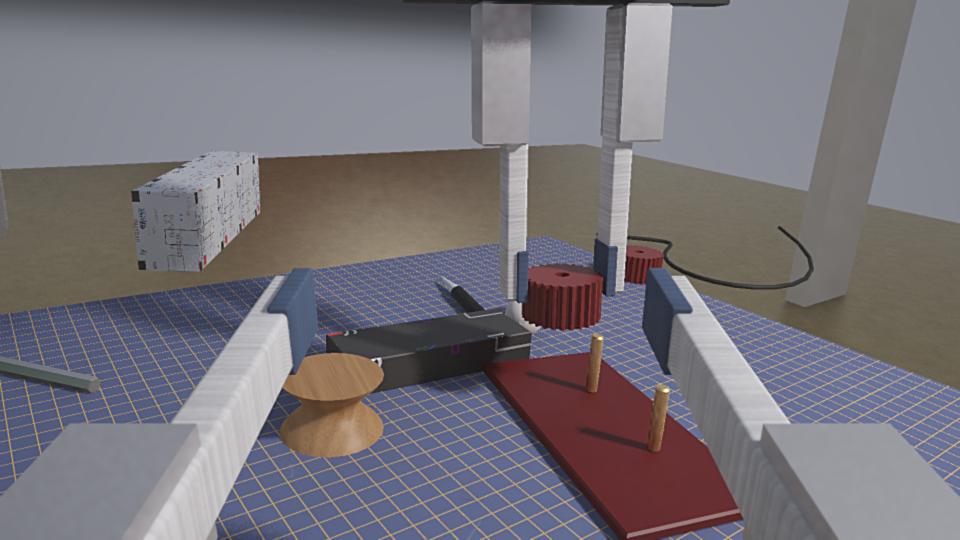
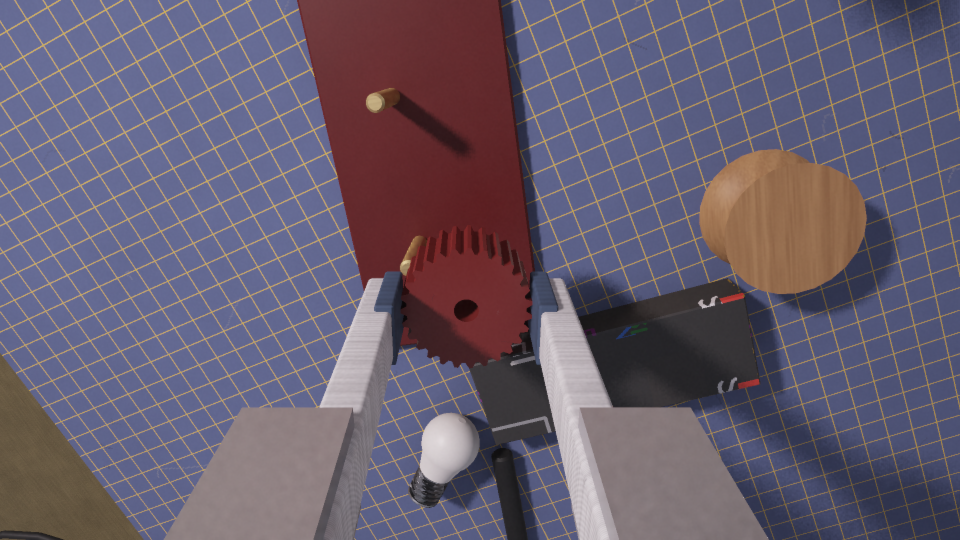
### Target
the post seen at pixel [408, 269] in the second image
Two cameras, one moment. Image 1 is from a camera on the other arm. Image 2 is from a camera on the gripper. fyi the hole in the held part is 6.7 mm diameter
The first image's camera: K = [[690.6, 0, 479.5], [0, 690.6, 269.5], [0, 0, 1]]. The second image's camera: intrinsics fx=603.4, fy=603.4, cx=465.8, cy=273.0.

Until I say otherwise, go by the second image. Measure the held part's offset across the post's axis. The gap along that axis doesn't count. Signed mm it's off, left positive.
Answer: -18 mm
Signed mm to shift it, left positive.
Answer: 18 mm
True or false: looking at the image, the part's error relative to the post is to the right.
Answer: True
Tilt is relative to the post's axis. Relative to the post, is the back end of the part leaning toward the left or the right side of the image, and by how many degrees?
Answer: Toward the right side, 3.8 degrees
